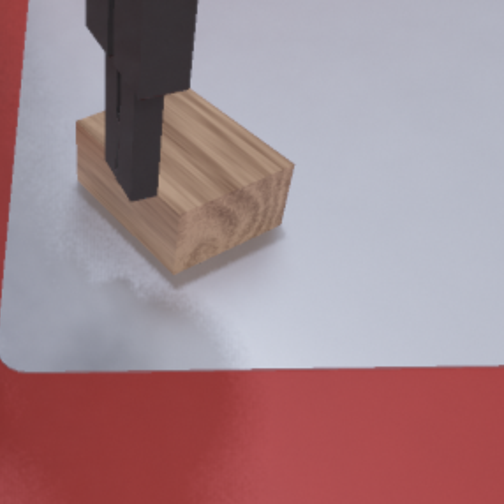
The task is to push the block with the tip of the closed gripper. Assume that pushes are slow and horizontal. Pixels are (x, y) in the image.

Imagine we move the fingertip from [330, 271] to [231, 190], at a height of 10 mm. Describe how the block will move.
It slides, and turns counterclockwise by about 20° (seen from above).
